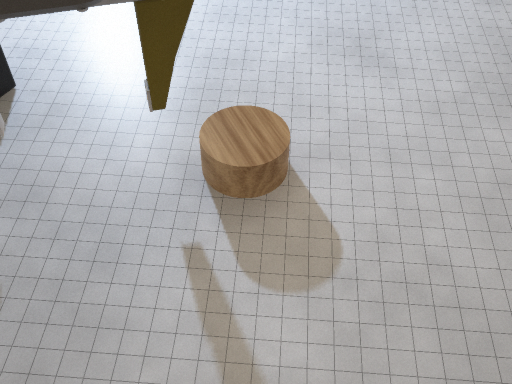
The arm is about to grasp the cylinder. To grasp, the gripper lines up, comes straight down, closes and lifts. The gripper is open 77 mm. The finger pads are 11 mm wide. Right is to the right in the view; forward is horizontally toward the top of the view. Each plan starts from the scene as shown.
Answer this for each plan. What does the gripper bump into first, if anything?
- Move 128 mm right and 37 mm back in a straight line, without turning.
Nothing
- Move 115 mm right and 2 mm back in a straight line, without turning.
Nothing
